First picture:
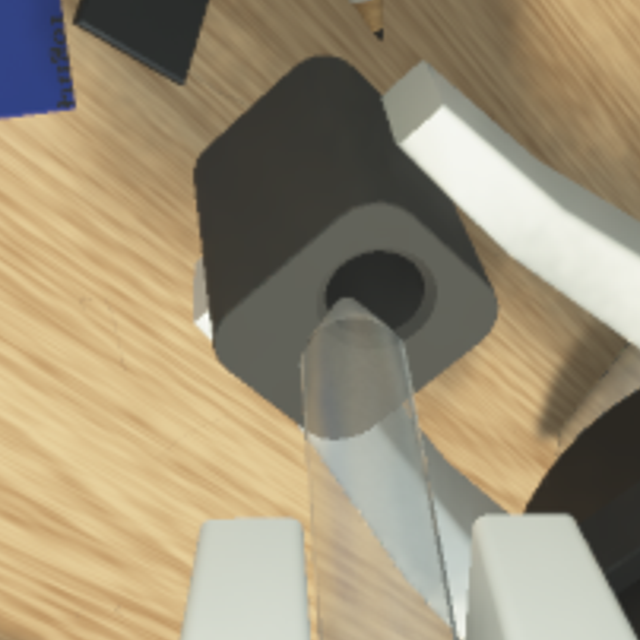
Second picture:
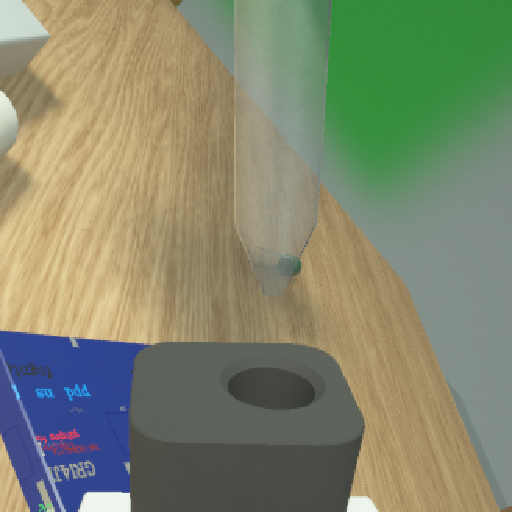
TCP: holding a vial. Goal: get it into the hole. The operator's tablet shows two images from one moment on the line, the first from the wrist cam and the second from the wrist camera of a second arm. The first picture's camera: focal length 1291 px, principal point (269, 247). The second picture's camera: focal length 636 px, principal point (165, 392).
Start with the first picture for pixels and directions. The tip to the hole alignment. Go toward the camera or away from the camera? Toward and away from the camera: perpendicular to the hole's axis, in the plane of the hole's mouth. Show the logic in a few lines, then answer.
The first picture: tip at (346, 307), hole at (376, 299)
The second picture: tip at (272, 293), hole at (272, 381)
Let g be the gap along the axis, d the offset away from the first picture's camera, and s the offset to the right in the first picture
s ≈ -3.9 mm
In the first picture it looks -0.1 mm out along the axis: 0.58 g + 0.81 d + 0.02 s = -0.1
In the second picture it looks 13.5 mm out along the axis: 0.87 g - 0.48 d - 0.14 s = 13.5
Solving: g = 10.7 mm, d = -7.7 mm
Answer: away

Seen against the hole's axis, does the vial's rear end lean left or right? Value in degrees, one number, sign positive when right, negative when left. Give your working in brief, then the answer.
Tip at (346, 307)
30 mm back along its center line: (367, 477)
If it were straight, that would be at (393, 475)
The difference has a component of 25.1 px left
At about 10.02 px/mm, that's 25.1 / 10.02 = 2.5 mm
Its rear end leans asin(2.5 / 30) = 5° that way, so its tip points right
Answer: -5
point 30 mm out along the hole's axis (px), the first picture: (424, 450)
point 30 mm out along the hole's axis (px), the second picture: (297, 176)
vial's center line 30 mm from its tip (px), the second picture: (280, 75)
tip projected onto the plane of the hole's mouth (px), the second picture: (265, 354)
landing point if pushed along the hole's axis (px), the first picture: (333, 260)

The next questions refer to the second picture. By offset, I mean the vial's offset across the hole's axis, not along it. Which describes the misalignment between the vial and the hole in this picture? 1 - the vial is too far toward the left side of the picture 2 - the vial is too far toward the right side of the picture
1

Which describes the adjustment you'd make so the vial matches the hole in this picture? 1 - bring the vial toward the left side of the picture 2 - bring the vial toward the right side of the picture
2

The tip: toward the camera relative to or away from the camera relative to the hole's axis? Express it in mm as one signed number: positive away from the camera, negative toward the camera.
8.5

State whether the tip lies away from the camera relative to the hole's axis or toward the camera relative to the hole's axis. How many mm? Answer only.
away, 8.5 mm
